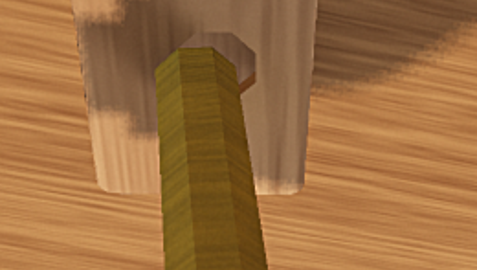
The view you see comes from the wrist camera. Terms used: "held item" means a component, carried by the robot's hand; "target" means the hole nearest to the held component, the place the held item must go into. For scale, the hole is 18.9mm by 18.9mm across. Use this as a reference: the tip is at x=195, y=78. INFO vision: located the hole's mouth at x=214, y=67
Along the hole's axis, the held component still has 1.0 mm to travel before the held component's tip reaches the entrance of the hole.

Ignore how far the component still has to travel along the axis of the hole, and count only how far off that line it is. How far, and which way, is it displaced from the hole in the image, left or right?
4.3 mm left
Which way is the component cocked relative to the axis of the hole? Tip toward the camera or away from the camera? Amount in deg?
Toward, 0.3°
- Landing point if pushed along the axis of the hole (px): x=195, y=75
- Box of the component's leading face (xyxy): [160, 48, 229, 106]
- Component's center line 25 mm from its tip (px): x=202, y=148
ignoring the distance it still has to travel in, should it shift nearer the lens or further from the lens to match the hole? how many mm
nearer the lens, 2.5 mm
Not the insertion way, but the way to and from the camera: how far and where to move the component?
2.5 mm closer to the camera
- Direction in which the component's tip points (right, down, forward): [-0.10, -0.69, 0.71]
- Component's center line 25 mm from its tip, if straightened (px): x=189, y=147
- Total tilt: 6.1°
